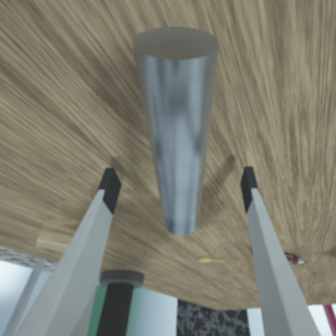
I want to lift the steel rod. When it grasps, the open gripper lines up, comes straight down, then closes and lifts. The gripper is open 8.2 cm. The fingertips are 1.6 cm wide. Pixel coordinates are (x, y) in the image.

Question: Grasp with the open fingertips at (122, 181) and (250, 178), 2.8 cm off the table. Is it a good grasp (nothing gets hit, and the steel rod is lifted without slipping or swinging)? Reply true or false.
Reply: false
